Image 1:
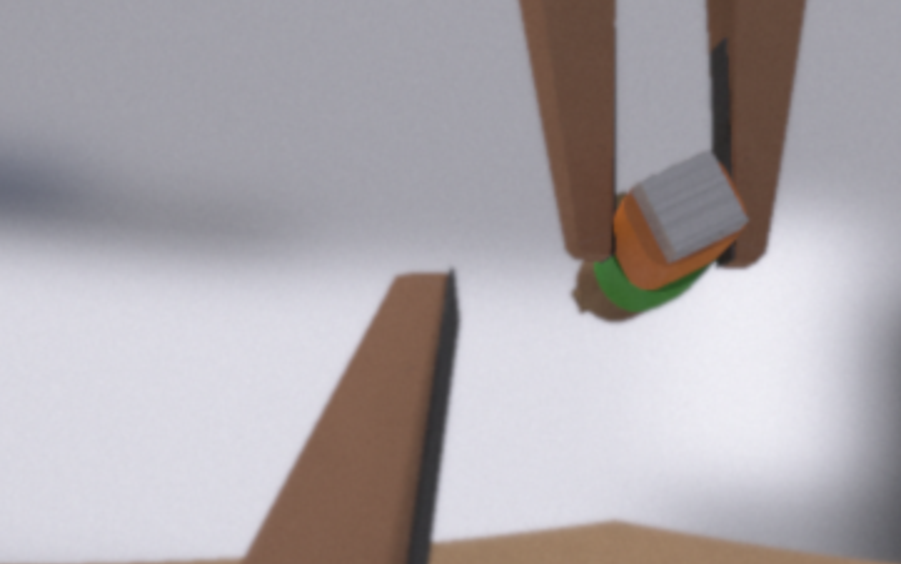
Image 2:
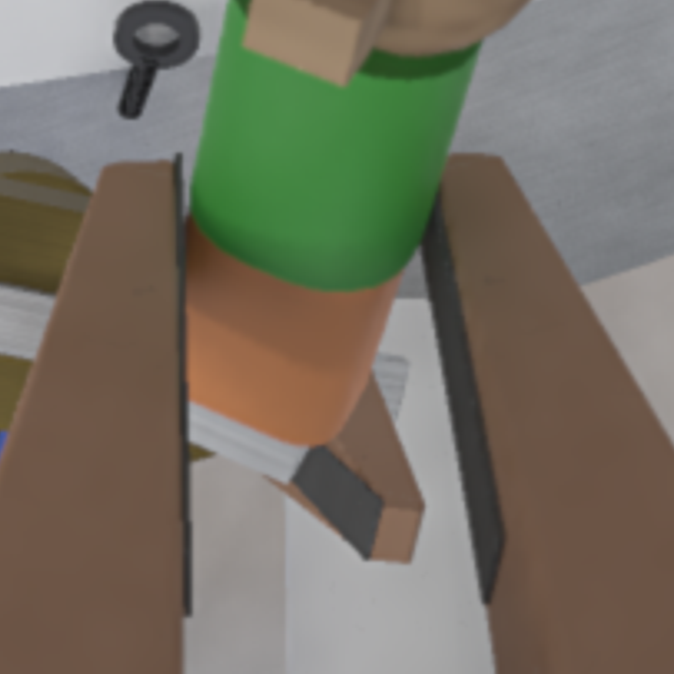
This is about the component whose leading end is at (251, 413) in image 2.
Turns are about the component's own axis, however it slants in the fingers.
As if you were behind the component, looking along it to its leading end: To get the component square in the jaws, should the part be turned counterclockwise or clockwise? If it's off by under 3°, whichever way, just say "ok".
Counterclockwise
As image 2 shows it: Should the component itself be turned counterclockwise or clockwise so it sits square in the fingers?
Counterclockwise
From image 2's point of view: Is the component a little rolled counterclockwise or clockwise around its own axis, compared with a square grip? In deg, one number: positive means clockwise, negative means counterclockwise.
27
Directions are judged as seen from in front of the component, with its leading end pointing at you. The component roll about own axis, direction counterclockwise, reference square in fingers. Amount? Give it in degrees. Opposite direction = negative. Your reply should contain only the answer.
27
